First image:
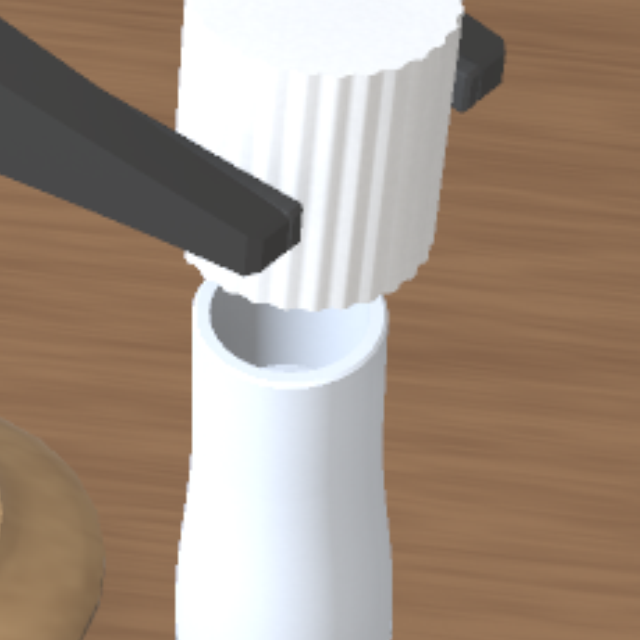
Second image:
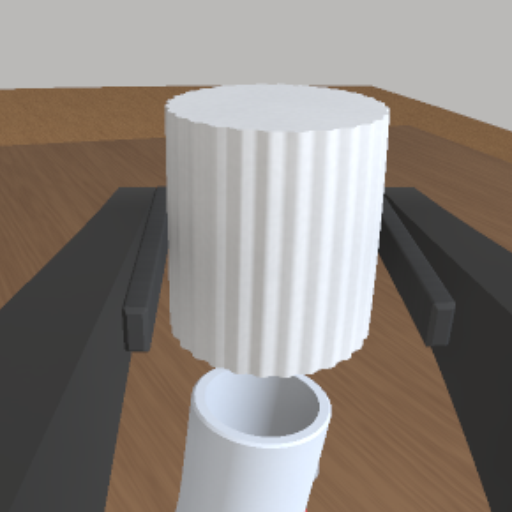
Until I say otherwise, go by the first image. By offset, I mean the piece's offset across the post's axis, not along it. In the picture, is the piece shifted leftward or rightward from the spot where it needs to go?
It's shifted rightward.
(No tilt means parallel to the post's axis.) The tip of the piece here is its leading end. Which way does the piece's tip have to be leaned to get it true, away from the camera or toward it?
Away
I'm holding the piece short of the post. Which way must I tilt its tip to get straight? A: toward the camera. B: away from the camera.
B
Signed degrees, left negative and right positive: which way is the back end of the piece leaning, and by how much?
+3°
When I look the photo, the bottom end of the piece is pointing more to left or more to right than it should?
left
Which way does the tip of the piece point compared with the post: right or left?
Left
